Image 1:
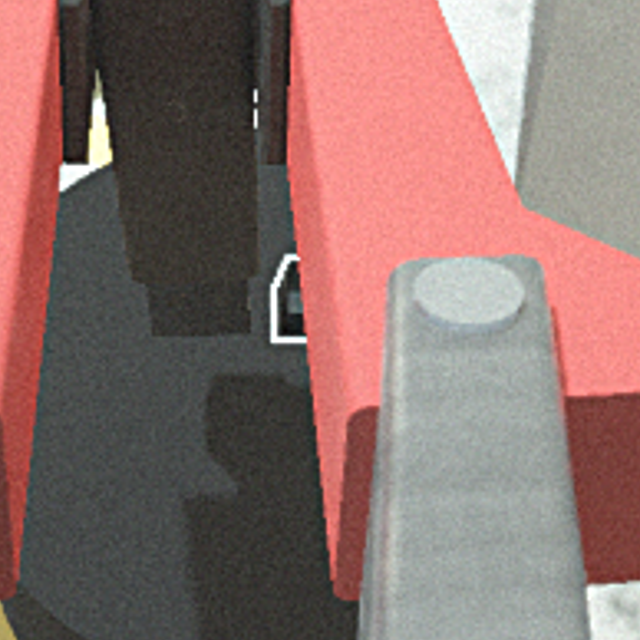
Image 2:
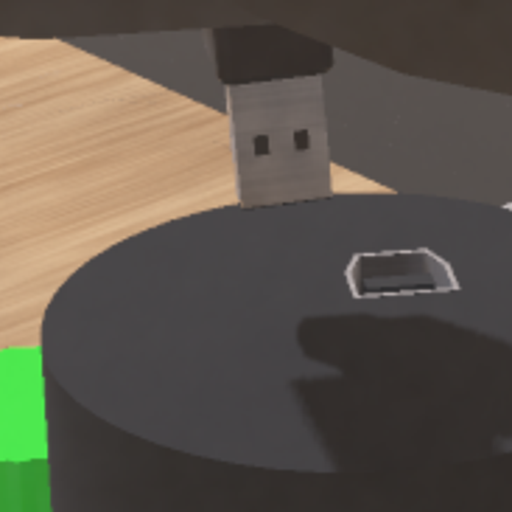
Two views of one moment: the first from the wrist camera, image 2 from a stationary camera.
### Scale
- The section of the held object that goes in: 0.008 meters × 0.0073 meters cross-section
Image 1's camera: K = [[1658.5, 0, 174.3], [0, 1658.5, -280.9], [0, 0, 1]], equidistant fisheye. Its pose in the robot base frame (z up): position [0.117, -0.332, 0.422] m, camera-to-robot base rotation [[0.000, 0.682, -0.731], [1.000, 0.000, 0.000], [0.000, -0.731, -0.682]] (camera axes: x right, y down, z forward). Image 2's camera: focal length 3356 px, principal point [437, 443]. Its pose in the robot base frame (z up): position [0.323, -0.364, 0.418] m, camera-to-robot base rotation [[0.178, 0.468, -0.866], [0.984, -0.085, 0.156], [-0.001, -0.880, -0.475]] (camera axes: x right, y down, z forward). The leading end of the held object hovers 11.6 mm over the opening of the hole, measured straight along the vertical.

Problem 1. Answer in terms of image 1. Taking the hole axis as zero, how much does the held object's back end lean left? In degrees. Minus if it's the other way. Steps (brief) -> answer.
Bottom at [201, 300]
30 mm back along its center line: [180, 67]
If it were straight, that would be at [207, 103]
The difference has a component of 31.4 px left
At about 14.48 px/mm, that's 31.4 / 14.48 = 2.2 mm
Its back end leans asin(2.2 / 30) = 4° that way, so its bottom points right
Answer: +4

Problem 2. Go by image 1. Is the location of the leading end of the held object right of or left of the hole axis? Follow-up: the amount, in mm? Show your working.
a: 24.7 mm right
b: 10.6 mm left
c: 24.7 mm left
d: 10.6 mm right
Bottom at [201, 300], hole at [324, 298]
Gap along the axis ≈ 11.6 mm
Pushed straight in, it lands at [200, 358]
Its miss has a component of 117.6 px left
Scale that way ≈ 11.14 px/mm
Offset = 117.6 / 11.14 = 10.6 mm
Answer: b

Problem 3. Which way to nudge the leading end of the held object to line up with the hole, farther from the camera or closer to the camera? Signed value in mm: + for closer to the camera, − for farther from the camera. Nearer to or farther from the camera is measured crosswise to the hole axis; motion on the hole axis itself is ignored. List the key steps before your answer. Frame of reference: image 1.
Image 1: bottom at [201, 300], hole at [324, 298]
Image 2: bottom at [282, 192], hole at [398, 273]
Let g be the gap along the axis, d the offset away from image 1's camera, and s the offset to the right in image 1
s ≈ -10.6 mm
In image 1 it looks -1.8 mm out along the axis: 0.46 g + 0.89 d + 0.07 s = -1.8
In image 2 it looks 7.1 mm out along the axis: 0.9 g + 0.43 d + 0.02 s = 7.1
Solving: g = 11.5 mm, d = -7.2 mm
Answer: -7.2

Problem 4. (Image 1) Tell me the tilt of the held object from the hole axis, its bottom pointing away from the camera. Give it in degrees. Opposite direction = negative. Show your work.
If it were straight, the held object would be seen about 27° from end-on
It's seen about 33° from end-on
Its back end leans 33 - 27 = 6° farther from the camera, so its bottom points closer to the camera
Answer: -6
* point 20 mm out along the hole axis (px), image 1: [342, 187]
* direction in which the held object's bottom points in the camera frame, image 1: [0.06, 0.80, 0.60]
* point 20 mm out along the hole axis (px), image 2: [397, 68]
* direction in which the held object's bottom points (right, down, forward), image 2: [0.08, 0.92, 0.39]
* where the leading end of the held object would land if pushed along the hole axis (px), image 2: [285, 311]
